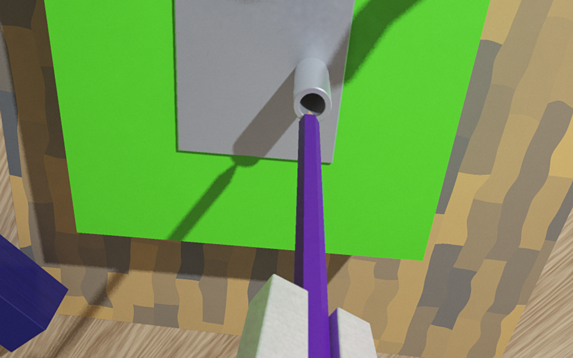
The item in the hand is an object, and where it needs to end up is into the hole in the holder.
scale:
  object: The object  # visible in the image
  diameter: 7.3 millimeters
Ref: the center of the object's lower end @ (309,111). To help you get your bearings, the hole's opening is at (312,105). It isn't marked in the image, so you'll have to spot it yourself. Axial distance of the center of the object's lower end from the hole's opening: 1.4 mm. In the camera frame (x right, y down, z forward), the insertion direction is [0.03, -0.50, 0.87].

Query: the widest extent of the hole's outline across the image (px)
26

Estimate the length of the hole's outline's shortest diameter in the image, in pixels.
24

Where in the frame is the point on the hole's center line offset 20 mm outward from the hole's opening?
(312,128)

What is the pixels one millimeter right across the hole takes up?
2.7

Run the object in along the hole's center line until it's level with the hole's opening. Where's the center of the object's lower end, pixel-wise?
(309,110)

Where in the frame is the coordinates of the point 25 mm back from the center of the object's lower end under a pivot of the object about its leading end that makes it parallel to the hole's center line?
(309,141)

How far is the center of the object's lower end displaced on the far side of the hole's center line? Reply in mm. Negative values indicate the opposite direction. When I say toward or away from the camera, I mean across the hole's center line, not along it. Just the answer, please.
+1.8

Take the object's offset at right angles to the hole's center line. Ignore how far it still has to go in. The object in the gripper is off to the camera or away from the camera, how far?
Away from the camera, 1.8 mm.

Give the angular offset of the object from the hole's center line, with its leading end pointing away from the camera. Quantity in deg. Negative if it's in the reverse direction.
0

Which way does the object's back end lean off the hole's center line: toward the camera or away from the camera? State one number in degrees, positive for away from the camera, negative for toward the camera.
0
